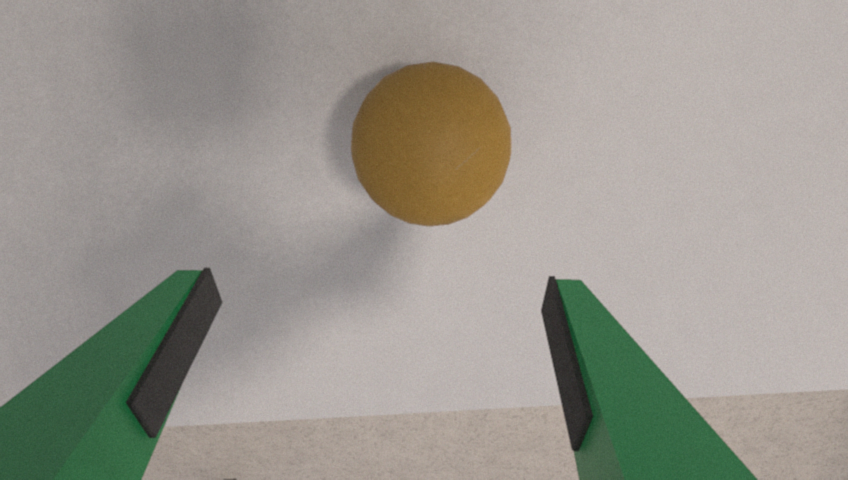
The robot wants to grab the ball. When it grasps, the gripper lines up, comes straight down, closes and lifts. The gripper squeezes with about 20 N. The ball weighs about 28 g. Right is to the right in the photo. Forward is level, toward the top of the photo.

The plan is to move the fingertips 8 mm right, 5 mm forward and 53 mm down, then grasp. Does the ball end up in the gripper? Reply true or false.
true
